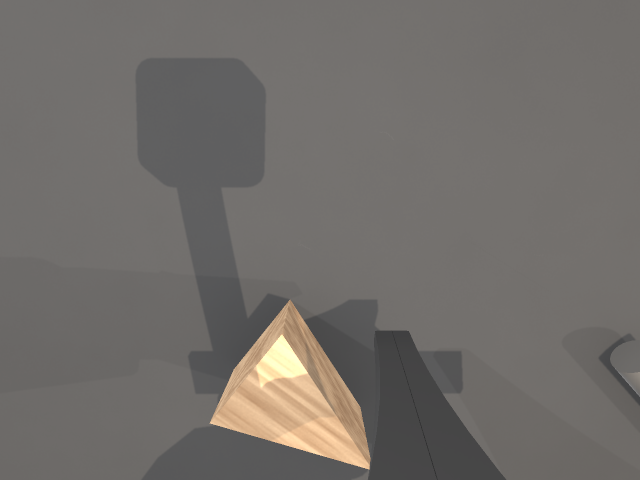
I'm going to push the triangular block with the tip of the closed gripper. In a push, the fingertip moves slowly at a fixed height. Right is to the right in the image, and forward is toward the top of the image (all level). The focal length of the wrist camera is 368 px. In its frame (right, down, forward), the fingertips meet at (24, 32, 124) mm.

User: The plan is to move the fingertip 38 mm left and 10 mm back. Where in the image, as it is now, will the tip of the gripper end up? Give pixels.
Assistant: (279, 361)

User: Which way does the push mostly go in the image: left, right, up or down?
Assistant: left

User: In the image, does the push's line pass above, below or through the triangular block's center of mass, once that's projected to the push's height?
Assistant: Above it

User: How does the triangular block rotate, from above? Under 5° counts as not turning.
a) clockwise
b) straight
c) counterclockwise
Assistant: c
